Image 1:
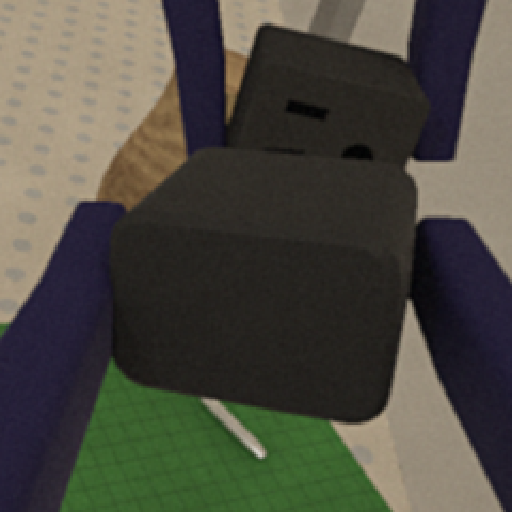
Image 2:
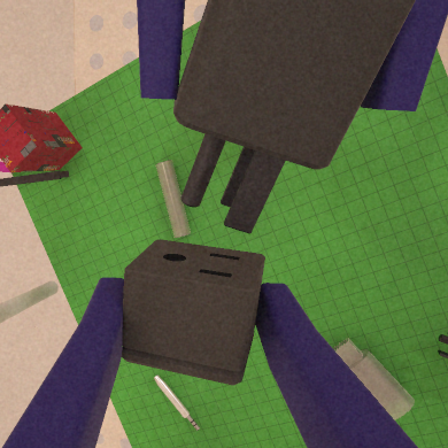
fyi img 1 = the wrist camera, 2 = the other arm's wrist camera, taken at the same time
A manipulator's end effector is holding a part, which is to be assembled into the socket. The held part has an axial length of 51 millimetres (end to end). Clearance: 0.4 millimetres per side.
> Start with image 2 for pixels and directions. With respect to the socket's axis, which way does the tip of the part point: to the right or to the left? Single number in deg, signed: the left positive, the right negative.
16
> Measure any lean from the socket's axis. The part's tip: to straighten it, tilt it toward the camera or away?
Toward, by 8°.
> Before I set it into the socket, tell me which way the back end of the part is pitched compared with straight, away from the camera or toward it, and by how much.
Toward the camera by 8°
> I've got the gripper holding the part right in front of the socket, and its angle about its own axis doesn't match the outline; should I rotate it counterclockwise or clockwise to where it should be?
Rotate it 15° clockwise.
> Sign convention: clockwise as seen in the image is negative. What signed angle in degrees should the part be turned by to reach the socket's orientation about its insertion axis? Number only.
-15
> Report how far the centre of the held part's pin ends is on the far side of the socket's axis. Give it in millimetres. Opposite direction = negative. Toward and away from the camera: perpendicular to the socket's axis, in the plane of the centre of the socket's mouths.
2.6
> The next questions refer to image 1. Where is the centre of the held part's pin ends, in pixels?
(315, 193)
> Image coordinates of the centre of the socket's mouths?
(324, 150)
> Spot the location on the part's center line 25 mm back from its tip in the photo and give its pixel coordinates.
(286, 244)
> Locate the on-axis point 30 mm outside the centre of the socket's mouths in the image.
(345, 235)
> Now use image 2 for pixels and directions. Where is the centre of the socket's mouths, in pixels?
(198, 261)
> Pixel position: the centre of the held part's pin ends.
(213, 211)
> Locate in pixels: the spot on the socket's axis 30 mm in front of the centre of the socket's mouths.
(211, 130)
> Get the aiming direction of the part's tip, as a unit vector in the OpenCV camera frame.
[-0.28, 0.82, 0.50]
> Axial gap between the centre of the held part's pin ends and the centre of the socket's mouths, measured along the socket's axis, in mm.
11.7 mm
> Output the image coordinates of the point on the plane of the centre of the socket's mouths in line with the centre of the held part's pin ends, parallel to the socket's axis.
(208, 258)
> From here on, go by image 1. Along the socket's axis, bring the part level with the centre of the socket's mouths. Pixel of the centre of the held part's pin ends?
(308, 163)
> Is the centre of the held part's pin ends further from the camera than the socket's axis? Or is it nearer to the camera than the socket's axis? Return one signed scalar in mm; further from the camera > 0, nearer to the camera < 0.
1.7
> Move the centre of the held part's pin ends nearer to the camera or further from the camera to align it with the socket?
nearer
